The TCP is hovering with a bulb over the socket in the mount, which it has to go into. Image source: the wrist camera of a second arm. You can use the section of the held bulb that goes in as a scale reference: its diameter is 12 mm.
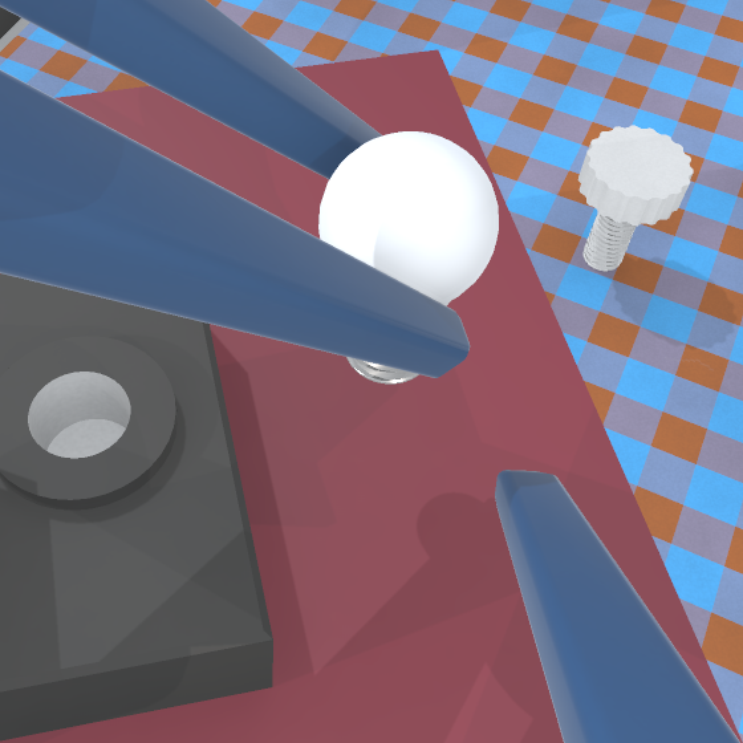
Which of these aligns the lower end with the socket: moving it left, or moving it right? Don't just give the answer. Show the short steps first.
Lower end at (387, 349), socket at (79, 413)
Gap along the axis ≈ 1.6 mm
Pushed straight in, it lands at (386, 356)
Its miss has a component of 309.0 px right
Scale that way ≈ 7.59 px/mm
Offset = 309.0 / 7.59 = 40.7 mm
Answer: left

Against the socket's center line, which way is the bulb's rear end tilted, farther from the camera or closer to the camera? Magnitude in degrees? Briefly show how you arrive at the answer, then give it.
Lower end at (387, 349)
30 mm back along its center line: (412, 191)
If it were straight, that would be at (412, 191)
The difference has a component of 0.0 px farther from the camera
At about 6.73 px/mm, that's 0.0 / 6.73 = 0.0 mm
Its rear end leans asin(0.0 / 30) = 0° that way
Answer: 0°

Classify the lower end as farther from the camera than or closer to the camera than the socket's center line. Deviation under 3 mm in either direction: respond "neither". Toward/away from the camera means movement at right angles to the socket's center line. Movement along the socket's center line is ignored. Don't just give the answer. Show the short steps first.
Lower end at (387, 349), socket at (79, 413)
Gap along the axis ≈ 1.6 mm
Pushed straight in, it lands at (386, 356)
Its miss has a component of 43.6 px farther from the camera
Scale that way ≈ 6.33 px/mm
Offset = 43.6 / 6.33 = 6.9 mm
Answer: farther

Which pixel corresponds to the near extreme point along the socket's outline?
(76, 458)

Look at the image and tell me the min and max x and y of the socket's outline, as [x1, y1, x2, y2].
[28, 371, 130, 458]

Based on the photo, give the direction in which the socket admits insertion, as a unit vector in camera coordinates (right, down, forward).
[-0.01, 0.57, 0.82]

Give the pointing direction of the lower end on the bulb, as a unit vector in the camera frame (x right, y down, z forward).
[-0.01, 0.57, 0.82]

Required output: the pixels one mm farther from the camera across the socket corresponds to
6.6

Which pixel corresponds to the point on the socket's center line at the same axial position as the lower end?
(77, 407)
